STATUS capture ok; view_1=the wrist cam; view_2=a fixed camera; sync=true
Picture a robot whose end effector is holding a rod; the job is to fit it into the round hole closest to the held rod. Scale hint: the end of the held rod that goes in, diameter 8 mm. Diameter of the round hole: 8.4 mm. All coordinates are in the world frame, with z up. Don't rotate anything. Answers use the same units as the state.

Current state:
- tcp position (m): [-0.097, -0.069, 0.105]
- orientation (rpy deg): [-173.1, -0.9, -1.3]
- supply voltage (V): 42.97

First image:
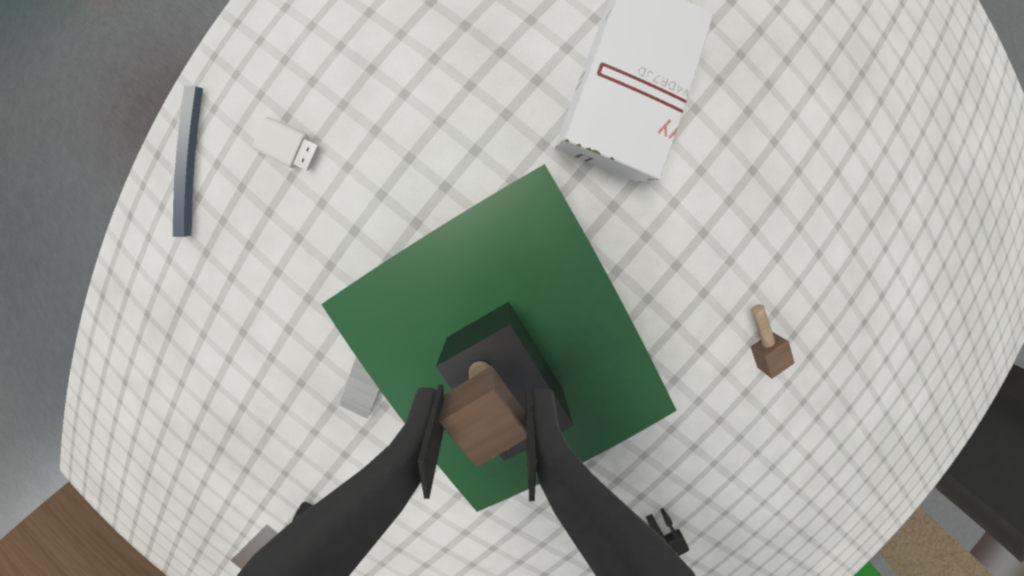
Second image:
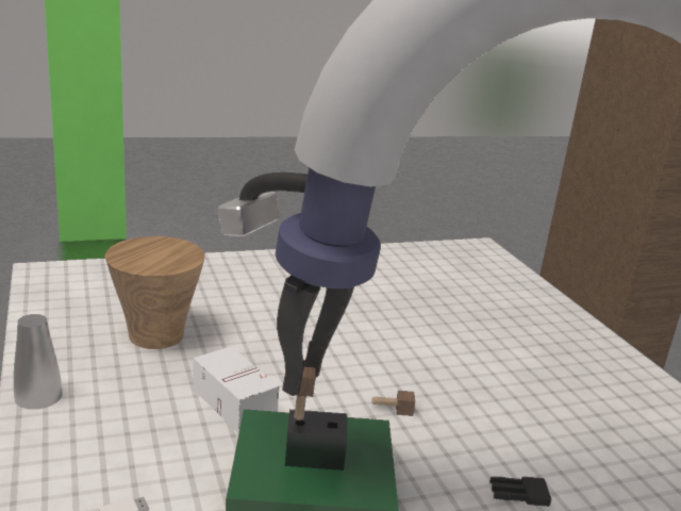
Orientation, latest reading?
[-173.1, -0.9, -1.3]
